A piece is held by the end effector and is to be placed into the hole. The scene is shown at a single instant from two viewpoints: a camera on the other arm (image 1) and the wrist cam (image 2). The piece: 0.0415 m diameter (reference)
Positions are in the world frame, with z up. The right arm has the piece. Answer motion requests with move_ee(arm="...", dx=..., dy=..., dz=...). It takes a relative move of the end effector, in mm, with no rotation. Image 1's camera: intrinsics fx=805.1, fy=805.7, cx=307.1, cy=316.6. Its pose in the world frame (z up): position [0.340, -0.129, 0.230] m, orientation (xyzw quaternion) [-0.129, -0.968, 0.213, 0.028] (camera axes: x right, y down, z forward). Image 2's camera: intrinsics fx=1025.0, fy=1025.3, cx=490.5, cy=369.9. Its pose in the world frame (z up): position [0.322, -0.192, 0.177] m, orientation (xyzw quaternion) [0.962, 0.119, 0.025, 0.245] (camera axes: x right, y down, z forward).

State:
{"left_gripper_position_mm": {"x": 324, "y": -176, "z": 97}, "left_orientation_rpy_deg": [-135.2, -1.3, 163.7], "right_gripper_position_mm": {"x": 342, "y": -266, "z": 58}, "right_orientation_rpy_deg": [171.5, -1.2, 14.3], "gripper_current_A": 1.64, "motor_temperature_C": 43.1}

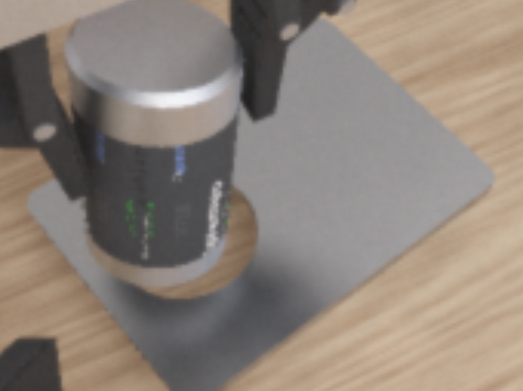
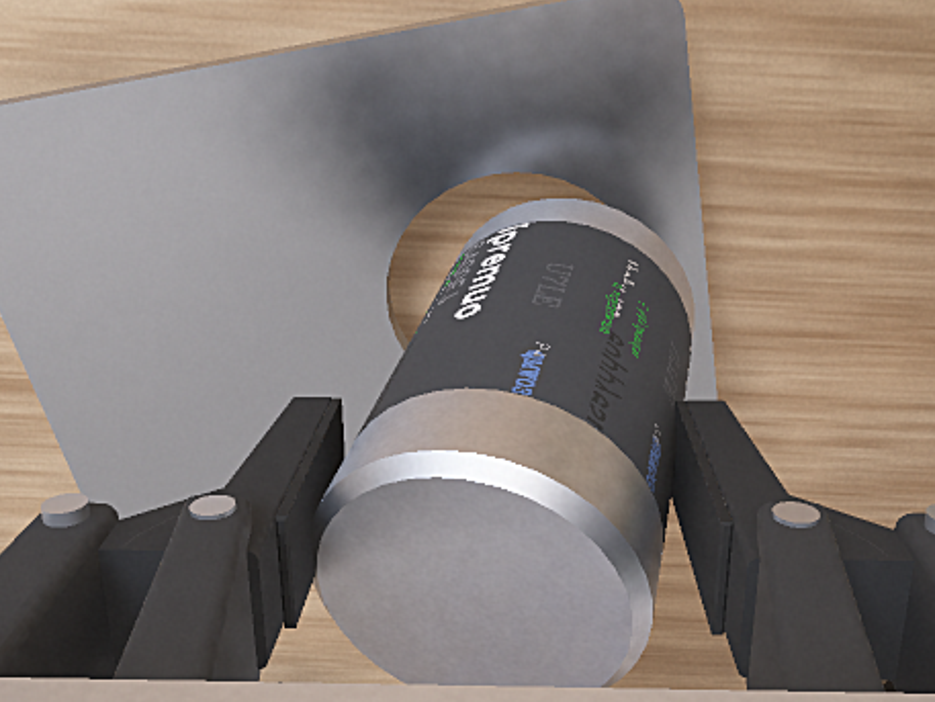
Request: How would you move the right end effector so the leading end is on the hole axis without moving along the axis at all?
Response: move_ee(arm="right", dx=-8, dy=-5, dz=0)
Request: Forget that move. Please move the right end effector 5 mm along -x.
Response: move_ee(arm="right", dx=-5, dy=0, dz=0)
